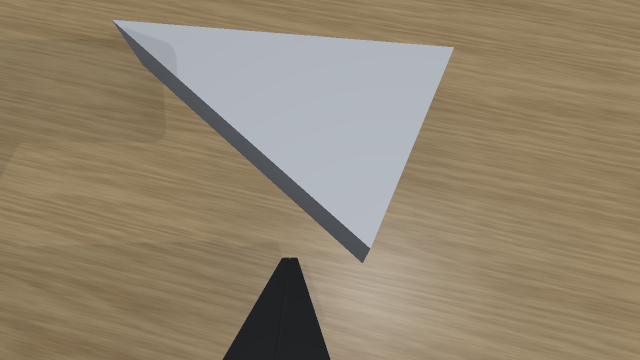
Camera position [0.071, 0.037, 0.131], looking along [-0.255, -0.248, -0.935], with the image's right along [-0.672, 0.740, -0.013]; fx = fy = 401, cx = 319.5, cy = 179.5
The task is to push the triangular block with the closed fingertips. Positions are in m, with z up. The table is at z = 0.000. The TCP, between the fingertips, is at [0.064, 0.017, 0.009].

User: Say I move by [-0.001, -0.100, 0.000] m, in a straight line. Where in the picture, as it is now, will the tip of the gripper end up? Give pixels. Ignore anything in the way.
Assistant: [95, 75]

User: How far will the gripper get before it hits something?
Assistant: All the way
